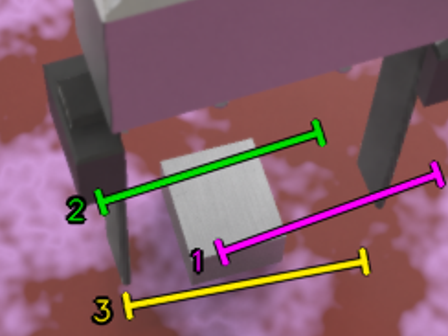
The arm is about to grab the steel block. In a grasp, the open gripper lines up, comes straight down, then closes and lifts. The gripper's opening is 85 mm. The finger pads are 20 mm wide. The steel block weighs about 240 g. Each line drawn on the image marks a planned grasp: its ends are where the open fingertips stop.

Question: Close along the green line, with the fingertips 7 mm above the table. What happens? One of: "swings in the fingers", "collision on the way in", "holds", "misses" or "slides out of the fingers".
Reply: holds
